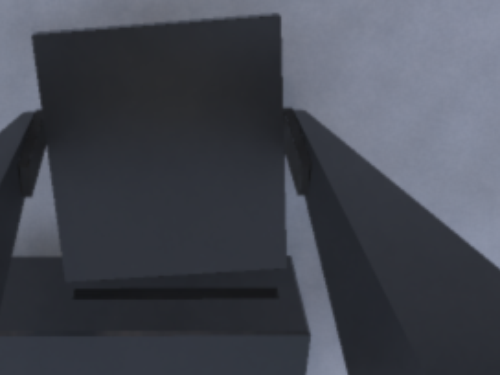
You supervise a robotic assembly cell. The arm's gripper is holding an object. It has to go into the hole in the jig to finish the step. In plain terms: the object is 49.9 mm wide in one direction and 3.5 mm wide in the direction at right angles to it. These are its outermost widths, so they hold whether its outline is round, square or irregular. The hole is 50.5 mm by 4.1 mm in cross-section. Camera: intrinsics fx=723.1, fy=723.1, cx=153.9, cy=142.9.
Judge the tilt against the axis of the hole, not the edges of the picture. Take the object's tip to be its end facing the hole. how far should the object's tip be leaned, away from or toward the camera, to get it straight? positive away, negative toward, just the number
+10°
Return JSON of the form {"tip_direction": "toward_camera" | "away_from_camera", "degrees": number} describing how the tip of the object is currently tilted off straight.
{"tip_direction": "toward_camera", "degrees": 10}
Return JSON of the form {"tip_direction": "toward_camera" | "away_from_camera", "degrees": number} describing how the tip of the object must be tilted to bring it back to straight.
{"tip_direction": "away_from_camera", "degrees": 10}
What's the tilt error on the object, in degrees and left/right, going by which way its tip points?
4° right
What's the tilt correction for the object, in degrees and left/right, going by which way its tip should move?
4° left
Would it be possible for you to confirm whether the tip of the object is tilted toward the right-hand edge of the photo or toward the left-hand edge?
It is tilted toward the right-hand edge.
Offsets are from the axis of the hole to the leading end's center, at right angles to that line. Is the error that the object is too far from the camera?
No
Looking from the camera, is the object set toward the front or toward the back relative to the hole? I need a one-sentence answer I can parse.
It is set toward the front.
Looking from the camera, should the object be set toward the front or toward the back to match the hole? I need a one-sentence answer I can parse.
It should be set toward the back.
